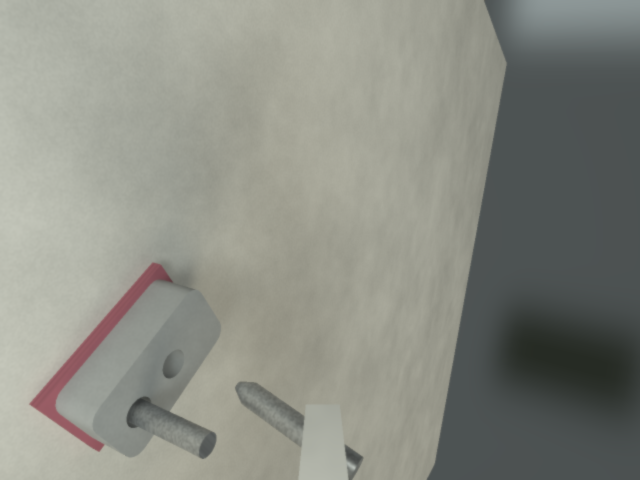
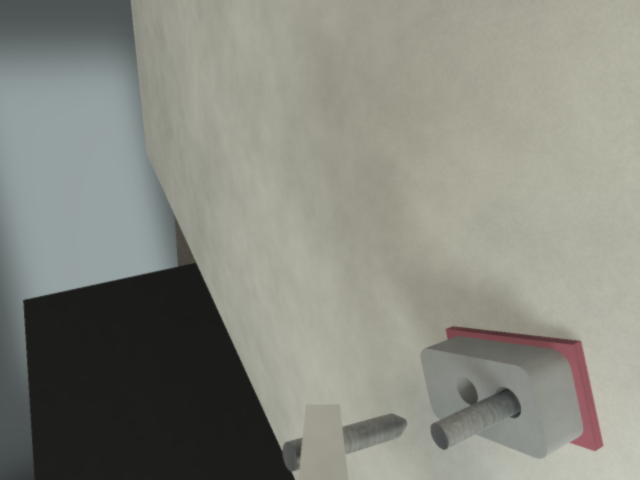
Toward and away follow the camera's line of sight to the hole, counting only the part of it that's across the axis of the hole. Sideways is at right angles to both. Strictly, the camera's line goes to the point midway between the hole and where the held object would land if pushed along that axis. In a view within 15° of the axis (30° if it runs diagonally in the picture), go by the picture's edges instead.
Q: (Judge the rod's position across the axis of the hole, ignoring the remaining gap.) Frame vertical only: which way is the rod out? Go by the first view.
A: Toward the top
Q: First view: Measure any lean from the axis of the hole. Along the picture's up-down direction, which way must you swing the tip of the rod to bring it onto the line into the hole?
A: Downward
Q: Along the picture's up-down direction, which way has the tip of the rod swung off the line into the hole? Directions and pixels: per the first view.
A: Upward
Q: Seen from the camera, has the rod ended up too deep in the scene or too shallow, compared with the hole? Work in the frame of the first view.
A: Too shallow
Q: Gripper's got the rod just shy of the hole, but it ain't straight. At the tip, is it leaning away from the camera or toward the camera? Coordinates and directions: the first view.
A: Toward
